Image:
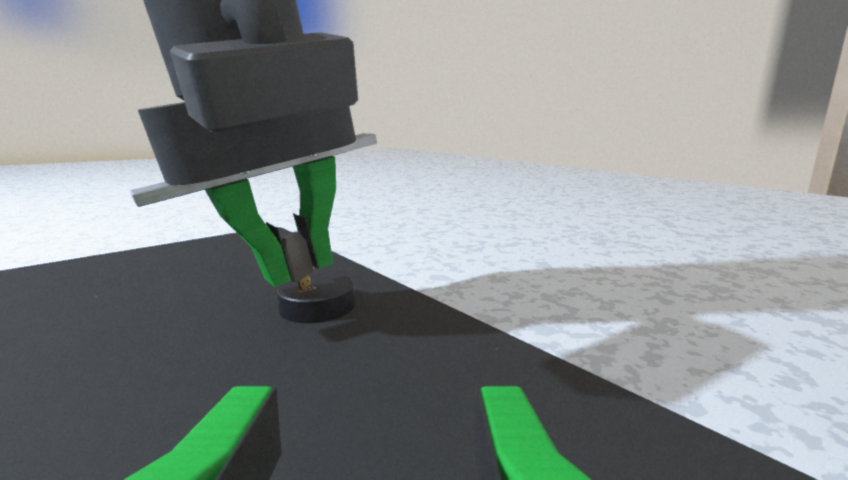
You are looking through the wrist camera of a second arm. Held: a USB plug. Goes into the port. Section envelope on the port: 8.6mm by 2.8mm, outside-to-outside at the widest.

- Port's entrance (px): (307, 289)
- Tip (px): (305, 287)
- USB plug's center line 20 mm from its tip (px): (296, 255)
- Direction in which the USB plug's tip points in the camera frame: [0.14, 0.91, 0.38]
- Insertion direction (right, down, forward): [0.00, 0.96, 0.27]
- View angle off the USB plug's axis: 65 degrees
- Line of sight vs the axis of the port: 68 degrees
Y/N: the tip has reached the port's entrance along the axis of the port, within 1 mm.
Yes
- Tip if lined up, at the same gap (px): (307, 287)
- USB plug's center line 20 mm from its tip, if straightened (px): (302, 253)
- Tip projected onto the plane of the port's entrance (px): (305, 288)
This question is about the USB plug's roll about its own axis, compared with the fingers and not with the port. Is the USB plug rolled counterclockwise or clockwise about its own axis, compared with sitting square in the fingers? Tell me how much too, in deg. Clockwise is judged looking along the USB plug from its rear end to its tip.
Can't tell exactly from this view: probably between 8 degrees counterclockwise and 39 degrees counterclockwise. I'd look again from closer, or from another side.
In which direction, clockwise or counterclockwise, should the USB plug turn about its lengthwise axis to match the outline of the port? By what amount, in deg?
Unclear from this view: probably between 35 degrees clockwise and 4 degrees clockwise. I'd look again from closer, or from another side.
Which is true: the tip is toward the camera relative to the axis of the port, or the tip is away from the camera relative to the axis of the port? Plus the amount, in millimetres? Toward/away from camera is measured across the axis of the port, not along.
2 mm away
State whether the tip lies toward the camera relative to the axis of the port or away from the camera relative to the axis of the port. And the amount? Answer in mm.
2 mm away
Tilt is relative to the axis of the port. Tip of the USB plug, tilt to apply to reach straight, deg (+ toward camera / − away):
4°
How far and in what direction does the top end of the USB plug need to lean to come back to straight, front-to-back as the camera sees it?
4° away from the camera
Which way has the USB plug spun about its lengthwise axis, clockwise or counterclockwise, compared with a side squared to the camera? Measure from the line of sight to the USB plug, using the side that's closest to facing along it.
Counterclockwise
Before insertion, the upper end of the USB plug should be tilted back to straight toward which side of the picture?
Right
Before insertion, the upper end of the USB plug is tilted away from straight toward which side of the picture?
Left
